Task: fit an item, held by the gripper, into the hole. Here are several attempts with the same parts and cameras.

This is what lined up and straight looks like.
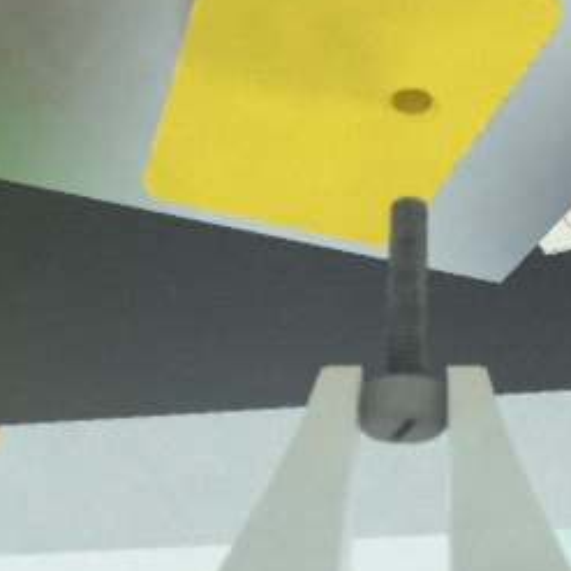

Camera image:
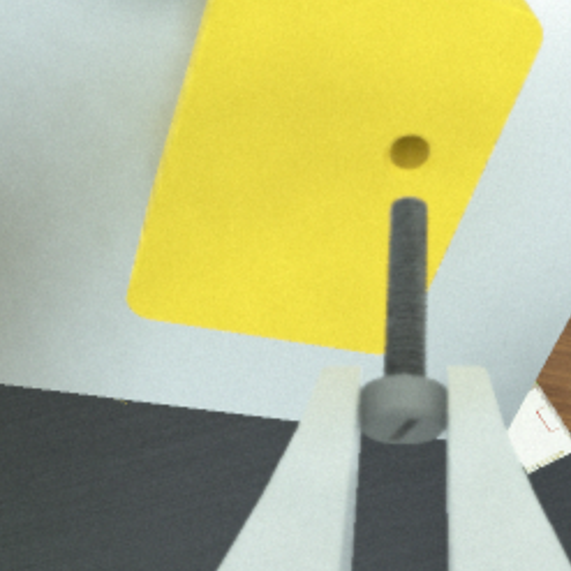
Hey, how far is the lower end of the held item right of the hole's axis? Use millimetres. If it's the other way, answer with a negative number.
-2.1
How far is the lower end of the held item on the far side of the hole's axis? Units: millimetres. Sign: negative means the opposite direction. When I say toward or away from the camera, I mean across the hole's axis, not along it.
-2.3
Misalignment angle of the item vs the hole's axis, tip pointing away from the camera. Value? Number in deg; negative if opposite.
-18
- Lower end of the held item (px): [409, 206]

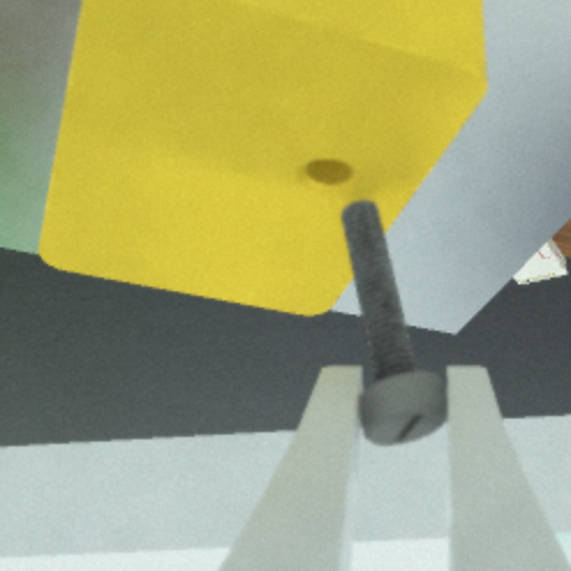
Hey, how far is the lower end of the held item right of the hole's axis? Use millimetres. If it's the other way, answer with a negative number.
5.1
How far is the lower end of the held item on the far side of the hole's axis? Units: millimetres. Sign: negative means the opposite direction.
3.1
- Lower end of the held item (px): [359, 210]
